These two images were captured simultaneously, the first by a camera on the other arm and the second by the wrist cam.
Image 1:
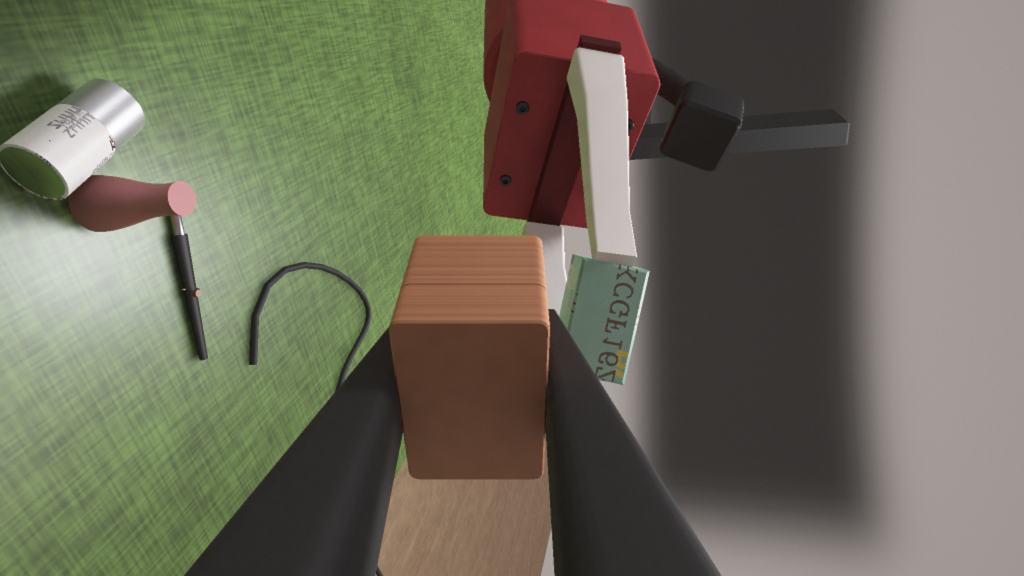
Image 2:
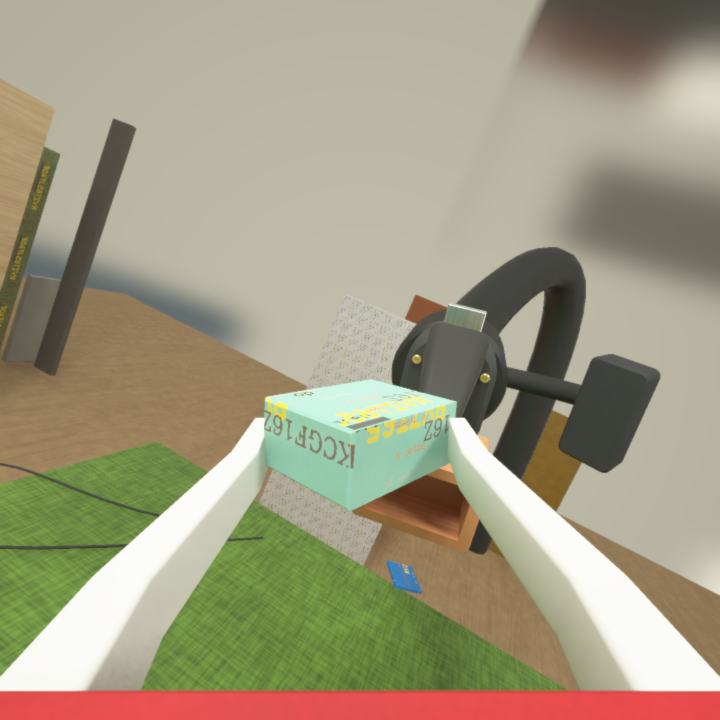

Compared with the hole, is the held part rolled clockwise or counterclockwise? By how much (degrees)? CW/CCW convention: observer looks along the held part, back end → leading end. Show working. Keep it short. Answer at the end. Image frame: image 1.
Across its leading end, its midline runs from (591, 376) to (615, 266)
Matched to the hole, that would run from (602, 377) to (605, 265)
So it's rolled about 11° counterclockwise
Answer: counterclockwise, 11°

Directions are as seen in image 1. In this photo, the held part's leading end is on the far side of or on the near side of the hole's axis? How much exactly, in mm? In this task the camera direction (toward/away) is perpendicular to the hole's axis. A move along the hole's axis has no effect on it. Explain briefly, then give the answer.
Image 1: leading end at (603, 321), hole at (480, 311)
Image 2: leading end at (409, 418), hole at (416, 499)
Let g be the gap along the axis, d the offset away from image 1's camera, and s the offset to the right in image 1
s ≈ 31.4 mm
In image 1 it looks -0.2 mm out along the axis: 0.58 g - 0.8 d + 0.15 s = -0.2
In image 2 it looks -8.3 mm across the axis (right is positive): -0.99 d + 0.12 s = -8.3
Solving: g = 8.3 mm, d = 12.2 mm
Answer: far side, 12.2 mm

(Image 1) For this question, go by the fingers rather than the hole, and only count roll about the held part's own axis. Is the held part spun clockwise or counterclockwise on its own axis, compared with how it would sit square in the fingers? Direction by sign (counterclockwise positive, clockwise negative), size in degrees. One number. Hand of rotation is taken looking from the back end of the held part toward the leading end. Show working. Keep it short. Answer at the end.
Across its leading end, its midline runs from (591, 376) to (615, 266)
Square in the fingers, that would run from (586, 374) to (621, 268)
So it's rolled about 6° clockwise
Answer: -6

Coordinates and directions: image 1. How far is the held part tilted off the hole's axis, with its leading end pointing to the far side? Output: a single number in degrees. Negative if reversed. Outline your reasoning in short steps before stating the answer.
Leading end at (603, 321)
30 mm back along its center line: (592, 309)
If it were straight, that would be at (591, 265)
The difference has a component of 37.7 px to the far side
At about 2.66 px/mm, that's 37.7 / 2.66 = 14.2 mm
Its back end leans asin(14.2 / 30) = 28° that way, so its leading end points to the near side
Answer: -28
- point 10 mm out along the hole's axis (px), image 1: (482, 289)
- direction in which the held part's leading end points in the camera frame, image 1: [-0.04, 0.08, -1.00]
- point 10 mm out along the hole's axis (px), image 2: (412, 517)
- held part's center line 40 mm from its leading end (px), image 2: (311, 447)
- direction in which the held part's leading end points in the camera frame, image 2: [0.67, -0.08, 0.74]
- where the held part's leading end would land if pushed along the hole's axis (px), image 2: (413, 408)
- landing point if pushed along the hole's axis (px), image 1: (607, 340)

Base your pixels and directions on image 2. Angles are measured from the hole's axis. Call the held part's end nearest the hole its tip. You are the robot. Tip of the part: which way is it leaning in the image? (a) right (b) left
a

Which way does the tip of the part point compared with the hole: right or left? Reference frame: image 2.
Right
